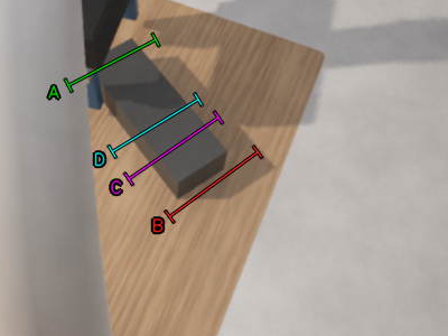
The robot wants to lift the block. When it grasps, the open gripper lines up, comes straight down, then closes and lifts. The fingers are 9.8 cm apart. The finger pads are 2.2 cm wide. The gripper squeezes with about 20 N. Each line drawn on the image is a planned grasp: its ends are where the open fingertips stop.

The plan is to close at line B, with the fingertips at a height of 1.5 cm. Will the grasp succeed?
No.
